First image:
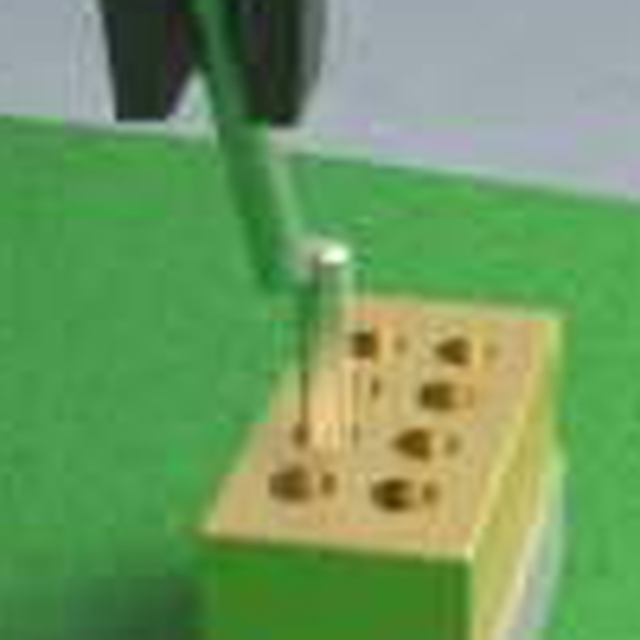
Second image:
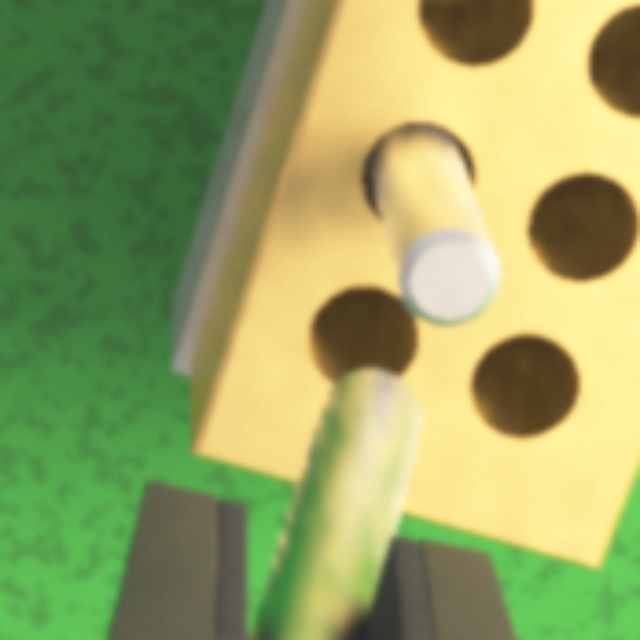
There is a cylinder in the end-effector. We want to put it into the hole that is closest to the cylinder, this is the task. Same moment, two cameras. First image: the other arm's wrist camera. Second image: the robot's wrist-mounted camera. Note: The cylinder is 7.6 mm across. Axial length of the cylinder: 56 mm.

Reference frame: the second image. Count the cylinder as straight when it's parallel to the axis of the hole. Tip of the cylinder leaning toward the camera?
Yes
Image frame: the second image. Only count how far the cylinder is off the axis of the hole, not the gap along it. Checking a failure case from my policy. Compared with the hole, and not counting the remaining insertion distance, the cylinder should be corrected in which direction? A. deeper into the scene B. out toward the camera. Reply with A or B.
A
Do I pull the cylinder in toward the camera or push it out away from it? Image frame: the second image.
Push it out away from the camera, 4.0 mm.
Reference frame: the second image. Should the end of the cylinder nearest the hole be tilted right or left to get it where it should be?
left
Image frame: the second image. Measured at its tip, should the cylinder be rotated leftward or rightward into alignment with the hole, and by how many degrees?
Leftward, 12°
